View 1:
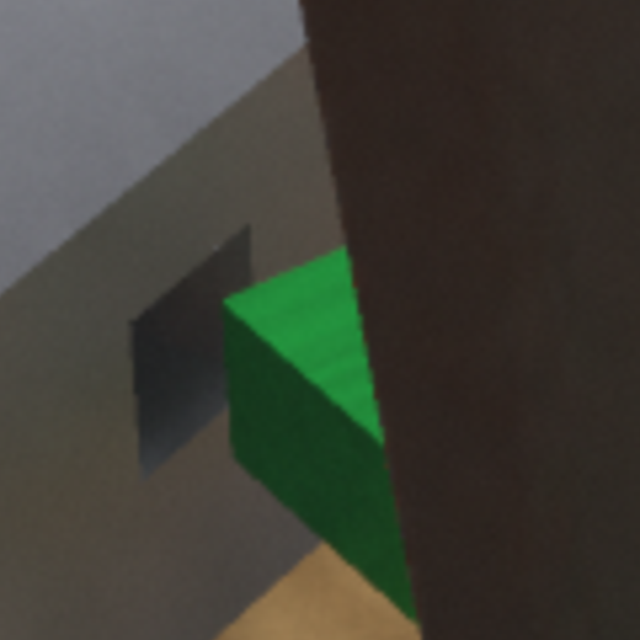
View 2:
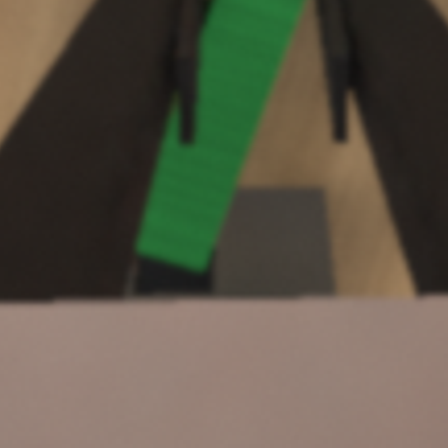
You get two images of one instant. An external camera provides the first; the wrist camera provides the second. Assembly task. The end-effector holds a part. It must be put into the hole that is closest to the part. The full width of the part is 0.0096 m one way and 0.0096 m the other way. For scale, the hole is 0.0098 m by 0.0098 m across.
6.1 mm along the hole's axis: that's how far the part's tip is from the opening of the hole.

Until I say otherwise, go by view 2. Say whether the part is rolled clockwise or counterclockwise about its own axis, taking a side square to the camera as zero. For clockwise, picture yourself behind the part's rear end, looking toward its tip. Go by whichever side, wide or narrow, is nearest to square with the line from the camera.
counterclockwise
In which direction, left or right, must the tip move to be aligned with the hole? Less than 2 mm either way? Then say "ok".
ok
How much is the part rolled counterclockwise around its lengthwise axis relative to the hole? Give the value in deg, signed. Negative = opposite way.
0
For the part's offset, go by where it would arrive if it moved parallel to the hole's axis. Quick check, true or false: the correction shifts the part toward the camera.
False
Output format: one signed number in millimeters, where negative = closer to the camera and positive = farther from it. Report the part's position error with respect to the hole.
-3.0
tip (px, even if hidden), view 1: (300, 337)
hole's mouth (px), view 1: (195, 352)
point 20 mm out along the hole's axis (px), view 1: (524, 493)
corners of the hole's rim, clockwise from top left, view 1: (129, 323), (249, 222), (258, 380), (141, 482)
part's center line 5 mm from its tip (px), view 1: (357, 388)
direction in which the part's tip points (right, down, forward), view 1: [-0.59, -0.58, 0.56]
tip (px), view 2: (165, 240)
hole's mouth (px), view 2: (174, 269)
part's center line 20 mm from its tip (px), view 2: (218, 97)
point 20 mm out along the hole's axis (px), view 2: (169, 123)
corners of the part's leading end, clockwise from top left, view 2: (135, 211), (198, 230), (196, 270), (129, 251)
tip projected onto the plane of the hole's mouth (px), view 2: (166, 285)
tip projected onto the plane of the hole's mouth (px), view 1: (200, 295)
